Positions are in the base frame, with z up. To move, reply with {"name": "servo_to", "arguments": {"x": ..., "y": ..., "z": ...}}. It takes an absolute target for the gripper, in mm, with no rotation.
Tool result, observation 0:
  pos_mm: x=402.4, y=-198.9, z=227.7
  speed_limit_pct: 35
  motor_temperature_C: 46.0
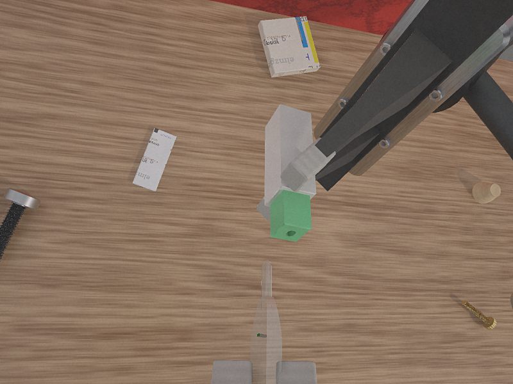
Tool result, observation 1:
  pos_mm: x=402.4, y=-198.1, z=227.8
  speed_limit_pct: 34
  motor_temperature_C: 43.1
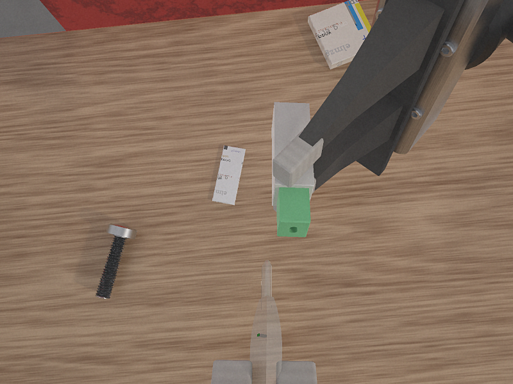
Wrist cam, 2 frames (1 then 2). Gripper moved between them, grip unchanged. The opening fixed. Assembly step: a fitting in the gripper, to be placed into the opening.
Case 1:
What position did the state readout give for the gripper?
x=402.4, y=-198.1, z=227.8

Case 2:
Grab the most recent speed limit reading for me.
34%
